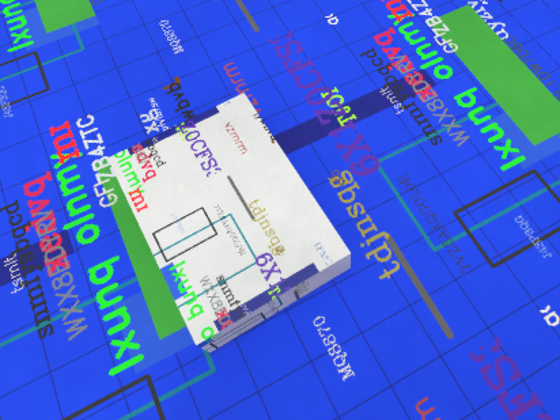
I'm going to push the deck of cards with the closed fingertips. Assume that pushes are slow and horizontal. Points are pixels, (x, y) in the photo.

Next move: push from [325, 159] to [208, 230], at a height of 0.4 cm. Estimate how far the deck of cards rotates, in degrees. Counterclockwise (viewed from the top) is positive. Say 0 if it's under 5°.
0
